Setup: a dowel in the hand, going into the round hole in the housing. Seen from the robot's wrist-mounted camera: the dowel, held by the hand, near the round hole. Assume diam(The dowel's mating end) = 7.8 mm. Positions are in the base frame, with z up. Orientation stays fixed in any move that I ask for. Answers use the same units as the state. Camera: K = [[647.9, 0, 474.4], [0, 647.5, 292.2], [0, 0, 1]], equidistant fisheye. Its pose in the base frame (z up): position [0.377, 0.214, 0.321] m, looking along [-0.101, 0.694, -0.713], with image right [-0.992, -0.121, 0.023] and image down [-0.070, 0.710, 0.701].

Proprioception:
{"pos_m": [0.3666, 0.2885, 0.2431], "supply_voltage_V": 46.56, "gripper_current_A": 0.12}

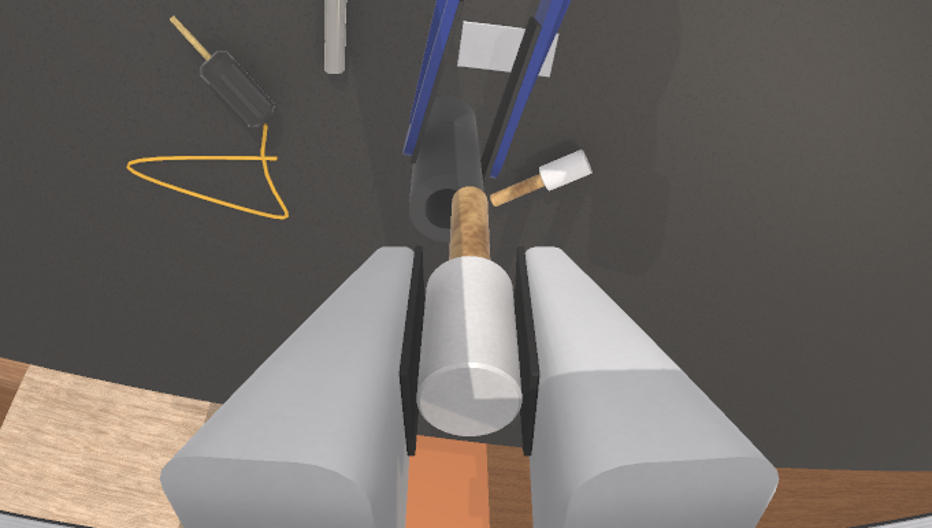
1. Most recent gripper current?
0.12 A

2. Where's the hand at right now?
[0.3666, 0.2885, 0.2431]

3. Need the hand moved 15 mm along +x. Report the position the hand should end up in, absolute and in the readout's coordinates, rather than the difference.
[0.3816, 0.2885, 0.2431]

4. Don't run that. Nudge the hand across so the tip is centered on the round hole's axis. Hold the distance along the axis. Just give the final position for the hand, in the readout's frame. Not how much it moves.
[0.3712, 0.2922, 0.2436]
